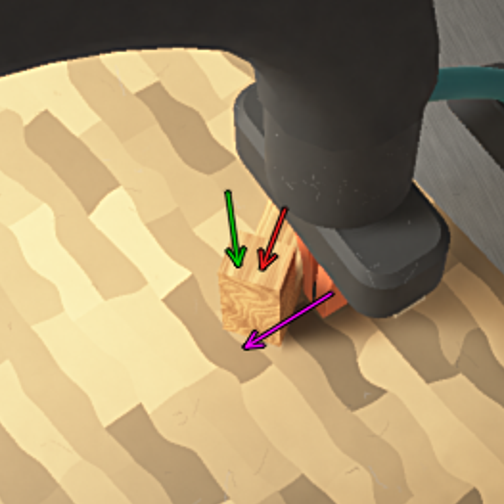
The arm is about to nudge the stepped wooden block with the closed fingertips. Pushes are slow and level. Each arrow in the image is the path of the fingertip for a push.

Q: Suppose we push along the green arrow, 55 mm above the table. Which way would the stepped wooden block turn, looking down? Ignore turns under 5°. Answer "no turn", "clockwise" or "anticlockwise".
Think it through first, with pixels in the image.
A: The push goes from (227, 192) to (238, 264).
In the image, it goes mostly down.
The center of mass is at (268, 272). Projected to the push's height, it's at (267, 246).
The push's line passes left of the center of mass.
Pushing down, left of the center of mass, turns it counterclockwise.
Answer: anticlockwise
